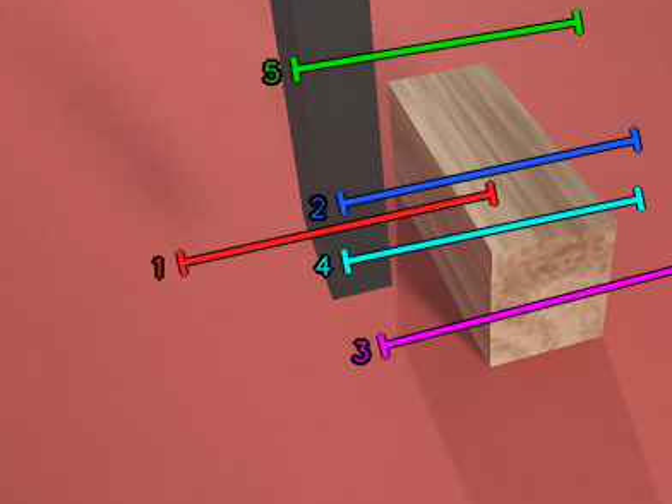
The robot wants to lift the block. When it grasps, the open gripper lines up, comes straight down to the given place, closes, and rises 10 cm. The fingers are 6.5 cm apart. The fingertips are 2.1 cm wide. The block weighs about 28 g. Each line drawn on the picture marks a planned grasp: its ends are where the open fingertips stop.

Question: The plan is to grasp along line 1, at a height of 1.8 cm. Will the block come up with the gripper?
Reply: No
